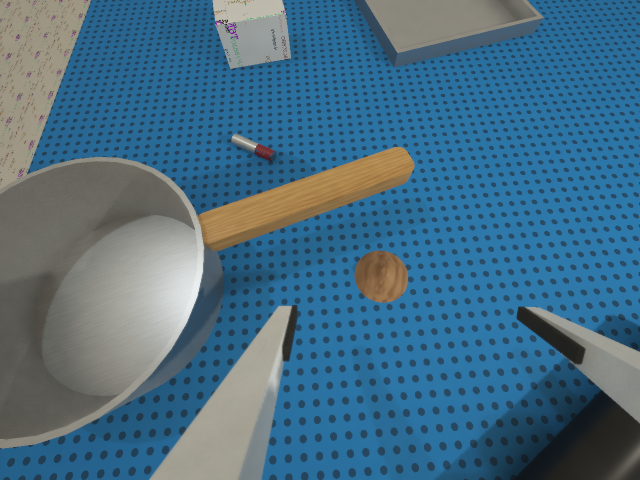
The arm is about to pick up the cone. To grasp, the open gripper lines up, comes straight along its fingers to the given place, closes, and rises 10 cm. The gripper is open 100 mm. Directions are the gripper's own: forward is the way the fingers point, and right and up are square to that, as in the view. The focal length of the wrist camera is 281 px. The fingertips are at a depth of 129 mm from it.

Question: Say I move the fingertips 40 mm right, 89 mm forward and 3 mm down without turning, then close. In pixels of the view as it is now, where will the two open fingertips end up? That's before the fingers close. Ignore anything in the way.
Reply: (360, 260) and (491, 260)

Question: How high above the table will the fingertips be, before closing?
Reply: 10 mm

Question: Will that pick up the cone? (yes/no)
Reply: no
